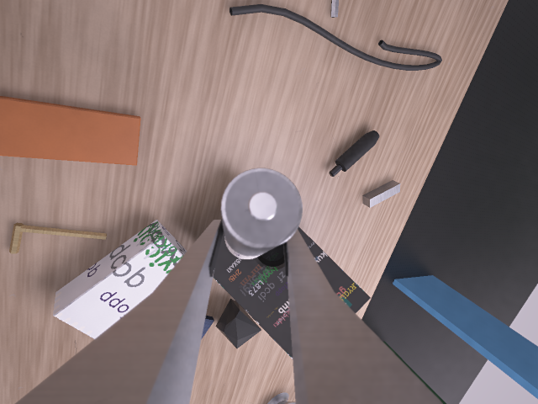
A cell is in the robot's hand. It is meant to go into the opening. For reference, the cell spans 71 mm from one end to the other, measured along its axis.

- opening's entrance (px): (272, 249)
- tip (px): (247, 236)
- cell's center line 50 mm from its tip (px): (256, 219)
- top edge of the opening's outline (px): (272, 231)
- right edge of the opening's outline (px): (290, 249)
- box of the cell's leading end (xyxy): [224, 215, 268, 259]
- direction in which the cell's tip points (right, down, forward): [-0.12, 0.22, 0.97]
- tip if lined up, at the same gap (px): (273, 257)
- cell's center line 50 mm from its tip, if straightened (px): (235, 243)
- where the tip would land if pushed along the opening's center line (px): (252, 233)
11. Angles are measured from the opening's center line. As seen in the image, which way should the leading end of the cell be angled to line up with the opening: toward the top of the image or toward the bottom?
top
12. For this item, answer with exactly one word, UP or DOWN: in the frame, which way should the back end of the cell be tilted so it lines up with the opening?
DOWN
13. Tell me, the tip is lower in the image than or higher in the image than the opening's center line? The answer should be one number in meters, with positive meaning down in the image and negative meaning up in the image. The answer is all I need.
-0.0095
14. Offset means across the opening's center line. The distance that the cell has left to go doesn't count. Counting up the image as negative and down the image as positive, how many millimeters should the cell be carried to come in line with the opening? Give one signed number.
+9.5 mm
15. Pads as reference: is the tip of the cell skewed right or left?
left
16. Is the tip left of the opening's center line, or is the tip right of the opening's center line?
left
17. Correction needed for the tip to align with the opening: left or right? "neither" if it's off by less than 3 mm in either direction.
right
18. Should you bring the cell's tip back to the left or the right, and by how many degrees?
The right, 7°
